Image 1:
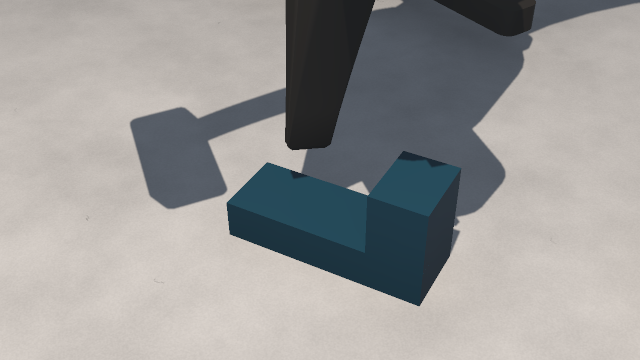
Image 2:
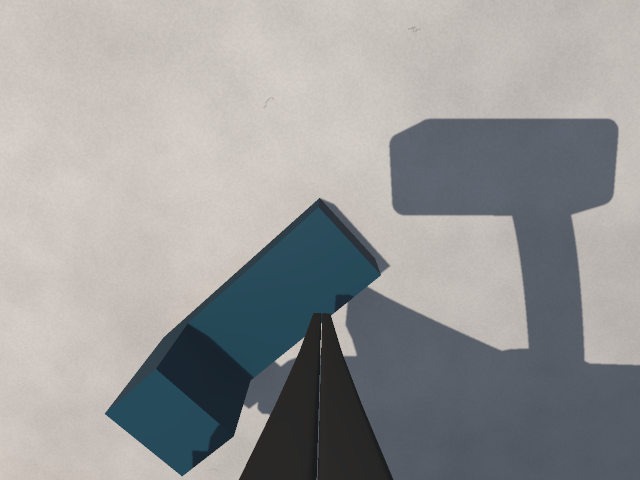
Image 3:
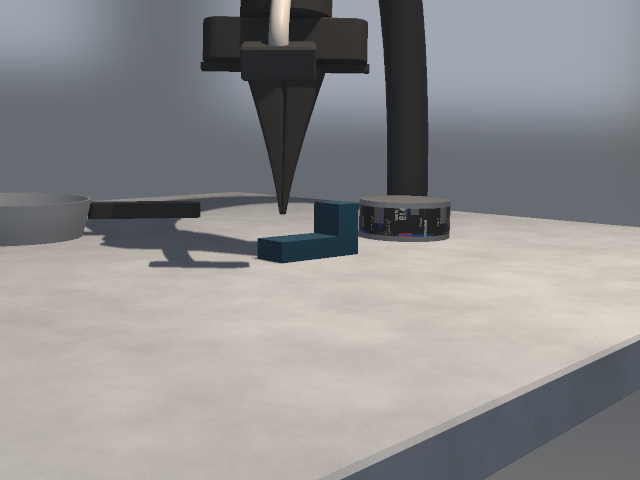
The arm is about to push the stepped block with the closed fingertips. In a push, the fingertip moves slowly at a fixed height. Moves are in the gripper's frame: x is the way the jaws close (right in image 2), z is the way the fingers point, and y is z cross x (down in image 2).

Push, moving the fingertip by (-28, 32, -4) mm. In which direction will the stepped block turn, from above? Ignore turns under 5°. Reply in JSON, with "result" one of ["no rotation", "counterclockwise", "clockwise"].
{"result": "clockwise"}
